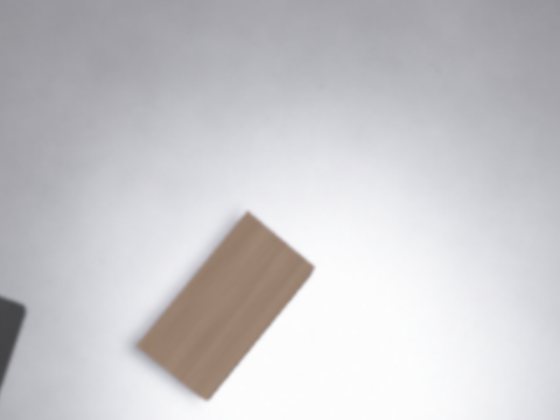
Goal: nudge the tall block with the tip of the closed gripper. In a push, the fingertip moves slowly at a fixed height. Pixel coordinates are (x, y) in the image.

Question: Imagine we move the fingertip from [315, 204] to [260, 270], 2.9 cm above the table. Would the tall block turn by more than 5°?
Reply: No.
